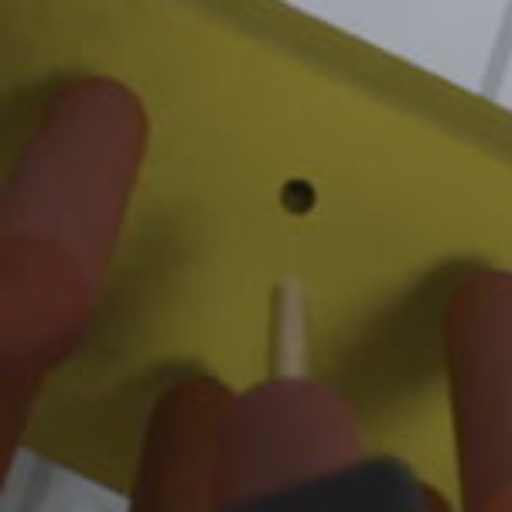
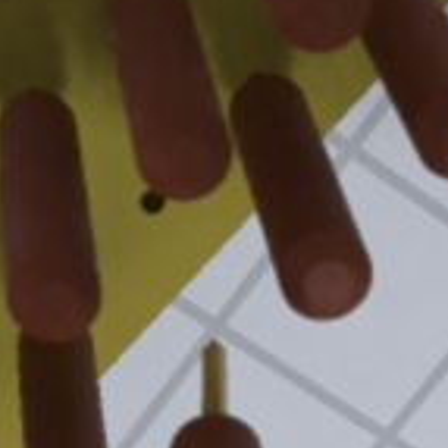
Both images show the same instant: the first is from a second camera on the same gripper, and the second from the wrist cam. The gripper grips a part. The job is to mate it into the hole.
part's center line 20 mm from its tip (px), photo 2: [215, 425]
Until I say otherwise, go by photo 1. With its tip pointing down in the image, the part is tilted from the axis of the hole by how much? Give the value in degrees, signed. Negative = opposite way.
-5
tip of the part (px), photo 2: [214, 339]
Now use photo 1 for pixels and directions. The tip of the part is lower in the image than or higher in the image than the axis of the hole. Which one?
higher
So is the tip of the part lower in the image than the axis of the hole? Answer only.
no
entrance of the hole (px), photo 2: [152, 201]
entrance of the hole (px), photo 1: [297, 196]
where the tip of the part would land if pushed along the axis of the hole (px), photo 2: [183, 211]
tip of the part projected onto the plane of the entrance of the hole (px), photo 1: [299, 150]
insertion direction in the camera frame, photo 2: [-0.10, -0.54, 0.84]
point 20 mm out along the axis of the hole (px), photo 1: [292, 266]
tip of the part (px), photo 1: [288, 276]
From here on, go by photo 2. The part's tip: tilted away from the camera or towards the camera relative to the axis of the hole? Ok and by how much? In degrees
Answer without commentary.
away, 1 degree
